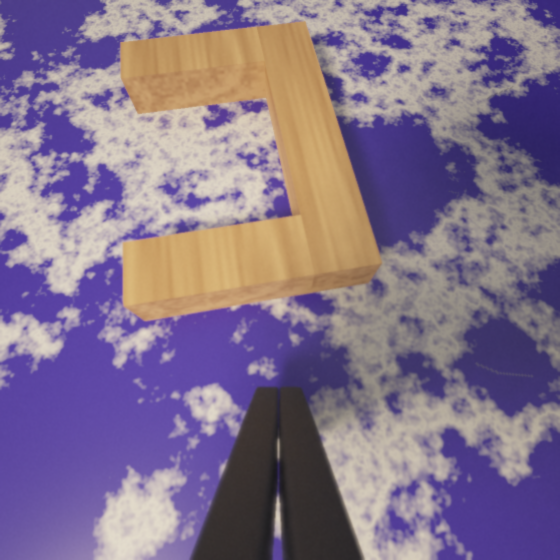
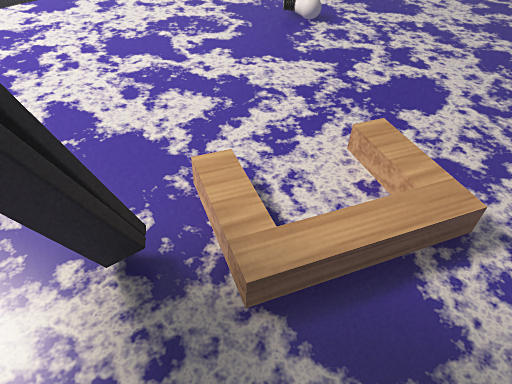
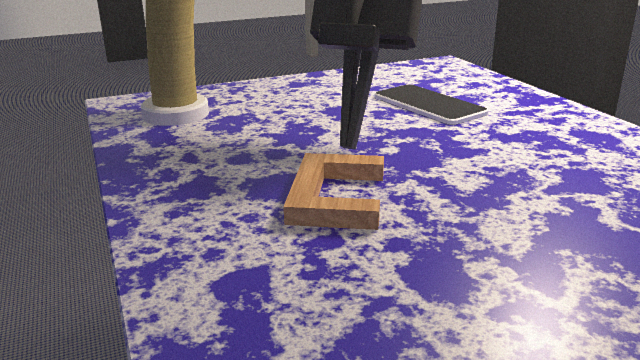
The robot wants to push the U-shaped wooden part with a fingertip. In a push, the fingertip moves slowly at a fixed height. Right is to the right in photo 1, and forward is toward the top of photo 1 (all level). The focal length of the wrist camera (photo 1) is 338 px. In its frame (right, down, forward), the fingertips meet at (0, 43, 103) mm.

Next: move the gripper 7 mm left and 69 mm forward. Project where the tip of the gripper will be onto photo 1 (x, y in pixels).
(260, 223)

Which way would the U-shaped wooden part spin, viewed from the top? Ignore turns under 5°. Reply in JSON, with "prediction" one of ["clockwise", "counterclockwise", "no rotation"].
{"prediction": "no rotation"}
